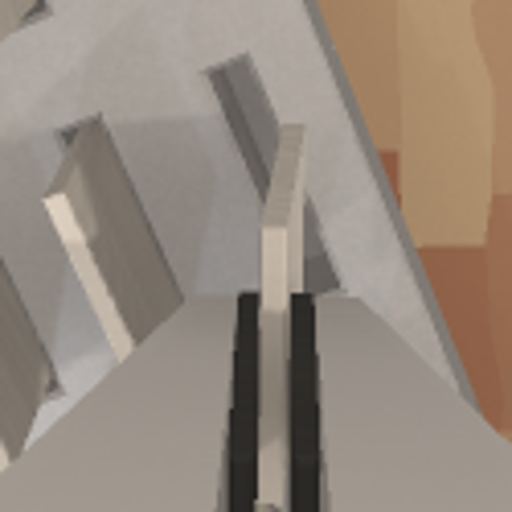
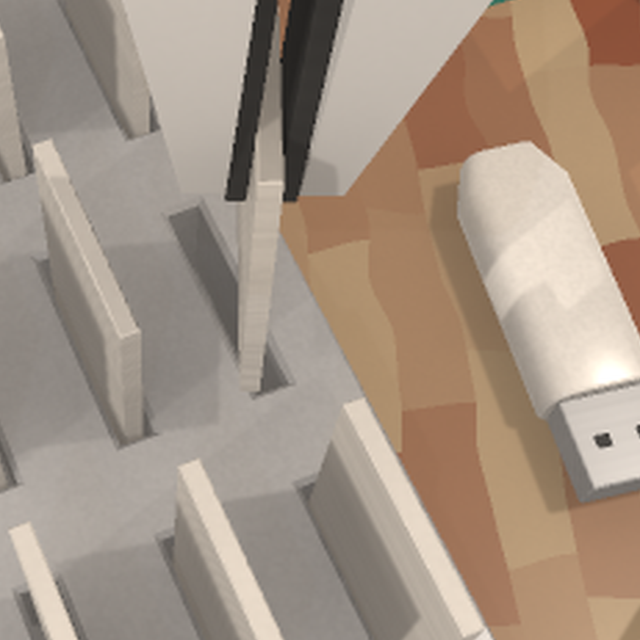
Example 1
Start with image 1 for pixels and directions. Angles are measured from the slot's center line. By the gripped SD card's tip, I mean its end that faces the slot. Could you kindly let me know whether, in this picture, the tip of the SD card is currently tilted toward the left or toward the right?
The tip is tilted toward the right.
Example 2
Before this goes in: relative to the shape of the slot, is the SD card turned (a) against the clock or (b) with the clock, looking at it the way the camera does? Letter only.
b
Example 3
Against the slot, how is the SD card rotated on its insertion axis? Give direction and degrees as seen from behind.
Clockwise 23°
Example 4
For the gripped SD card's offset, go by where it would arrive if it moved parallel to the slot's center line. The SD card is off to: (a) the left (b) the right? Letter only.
b
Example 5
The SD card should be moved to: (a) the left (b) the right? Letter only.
a
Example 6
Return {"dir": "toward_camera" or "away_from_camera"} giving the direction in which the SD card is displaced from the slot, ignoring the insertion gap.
{"dir": "away_from_camera"}
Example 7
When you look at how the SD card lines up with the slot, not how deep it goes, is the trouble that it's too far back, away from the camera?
Yes
